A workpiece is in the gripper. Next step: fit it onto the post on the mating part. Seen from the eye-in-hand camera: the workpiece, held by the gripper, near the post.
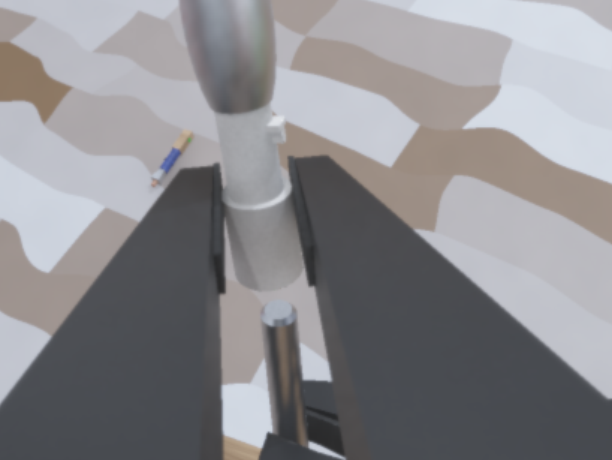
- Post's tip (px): [278, 309]
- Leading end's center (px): [269, 269]
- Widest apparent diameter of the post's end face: 28 px
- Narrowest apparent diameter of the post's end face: 19 px
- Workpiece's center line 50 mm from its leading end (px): [230, 38]
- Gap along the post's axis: 15.7 mm
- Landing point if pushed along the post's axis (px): [275, 333]
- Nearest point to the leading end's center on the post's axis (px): [272, 248]
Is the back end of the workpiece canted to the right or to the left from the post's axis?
Left
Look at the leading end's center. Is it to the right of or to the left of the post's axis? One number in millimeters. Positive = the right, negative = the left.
-1.1
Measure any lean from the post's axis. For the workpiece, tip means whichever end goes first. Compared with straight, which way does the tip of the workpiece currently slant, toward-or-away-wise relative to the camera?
Toward the camera
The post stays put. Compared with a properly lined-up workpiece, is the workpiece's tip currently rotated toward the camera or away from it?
The tip is rotated 1.9° toward the camera.
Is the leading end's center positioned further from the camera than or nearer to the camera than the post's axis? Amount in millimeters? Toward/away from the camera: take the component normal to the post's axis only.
Nearer, 7.1 mm
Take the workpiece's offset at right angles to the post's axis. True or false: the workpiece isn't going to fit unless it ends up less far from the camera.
False
